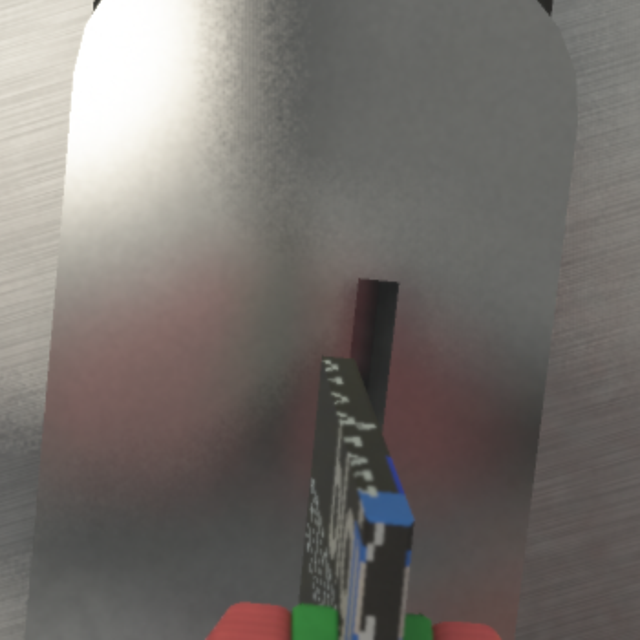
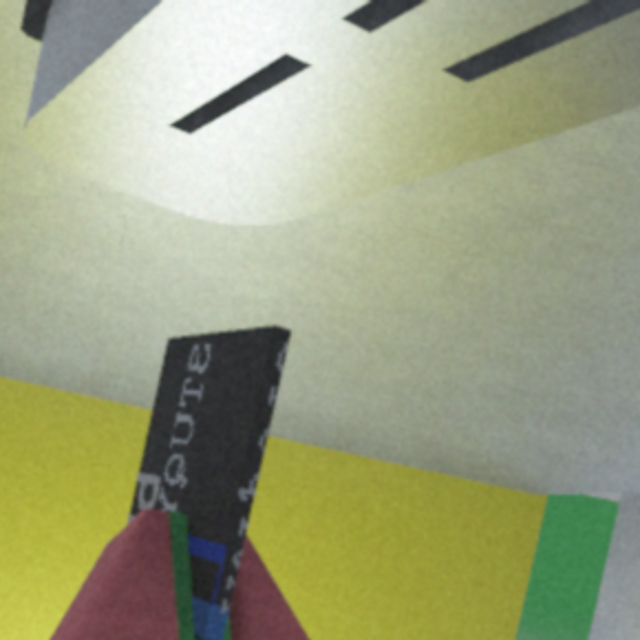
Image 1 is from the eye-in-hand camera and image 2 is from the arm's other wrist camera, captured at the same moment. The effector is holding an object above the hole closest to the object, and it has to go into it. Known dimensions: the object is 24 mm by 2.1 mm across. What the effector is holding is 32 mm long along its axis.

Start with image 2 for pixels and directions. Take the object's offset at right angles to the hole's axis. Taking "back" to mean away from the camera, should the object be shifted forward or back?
forward
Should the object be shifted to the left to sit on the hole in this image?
Yes
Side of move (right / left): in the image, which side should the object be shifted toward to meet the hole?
Left
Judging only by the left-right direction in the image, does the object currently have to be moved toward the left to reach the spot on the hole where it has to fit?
Yes
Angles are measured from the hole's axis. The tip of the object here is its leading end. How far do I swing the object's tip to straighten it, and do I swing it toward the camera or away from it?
1.5°, away from the camera
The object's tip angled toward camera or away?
toward
